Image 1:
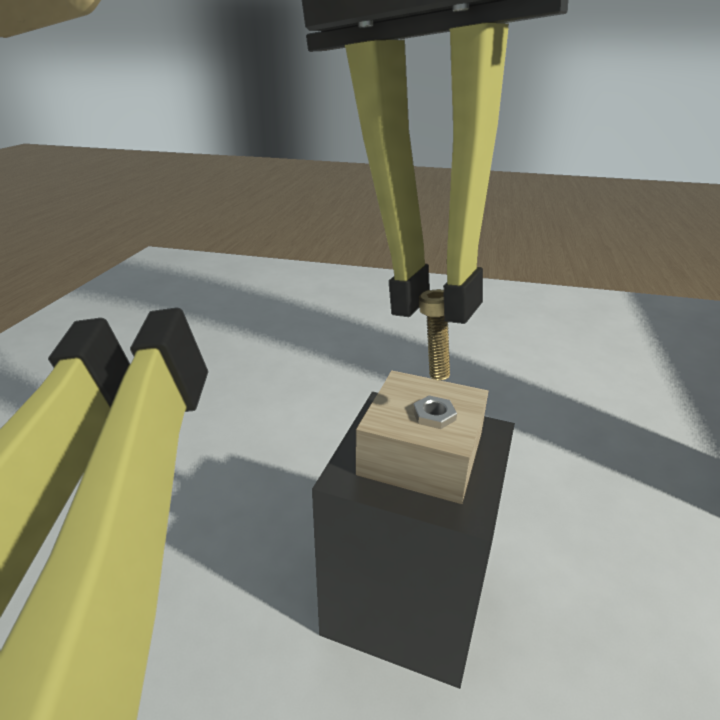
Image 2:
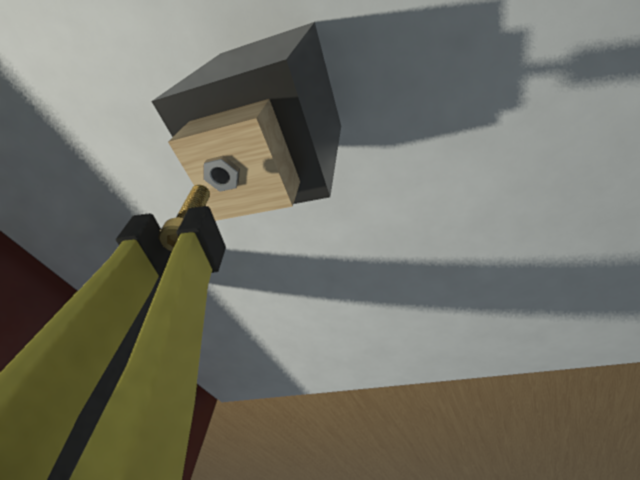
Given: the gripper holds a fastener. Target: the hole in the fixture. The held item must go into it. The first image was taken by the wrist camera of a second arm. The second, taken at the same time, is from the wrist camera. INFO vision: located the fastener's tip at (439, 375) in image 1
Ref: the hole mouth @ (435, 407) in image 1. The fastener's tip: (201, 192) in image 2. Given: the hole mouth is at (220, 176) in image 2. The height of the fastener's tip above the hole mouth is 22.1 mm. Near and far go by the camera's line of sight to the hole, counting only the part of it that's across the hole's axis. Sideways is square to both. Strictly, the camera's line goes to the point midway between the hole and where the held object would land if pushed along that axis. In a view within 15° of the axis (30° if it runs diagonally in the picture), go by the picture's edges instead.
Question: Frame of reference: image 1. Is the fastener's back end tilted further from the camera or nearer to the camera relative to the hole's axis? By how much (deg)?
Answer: 1.4° further
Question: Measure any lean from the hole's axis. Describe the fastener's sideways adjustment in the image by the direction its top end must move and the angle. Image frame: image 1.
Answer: Right, 7.4°
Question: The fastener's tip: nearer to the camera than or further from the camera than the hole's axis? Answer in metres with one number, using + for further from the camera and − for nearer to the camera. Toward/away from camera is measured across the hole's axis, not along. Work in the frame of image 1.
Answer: -0.0038
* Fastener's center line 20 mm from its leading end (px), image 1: (438, 338)
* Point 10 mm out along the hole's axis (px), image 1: (436, 391)
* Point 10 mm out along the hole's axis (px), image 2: (214, 185)
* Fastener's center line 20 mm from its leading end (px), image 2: (190, 213)
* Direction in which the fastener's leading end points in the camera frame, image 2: [-0.02, -0.63, 0.78]
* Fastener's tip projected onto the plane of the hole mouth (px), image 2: (215, 171)
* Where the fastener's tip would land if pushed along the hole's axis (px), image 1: (435, 412)
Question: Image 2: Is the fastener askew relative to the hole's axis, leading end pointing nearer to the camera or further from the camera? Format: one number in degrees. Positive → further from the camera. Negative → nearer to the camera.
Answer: 6.1
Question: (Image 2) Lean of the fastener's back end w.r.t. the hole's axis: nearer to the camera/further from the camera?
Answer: Nearer
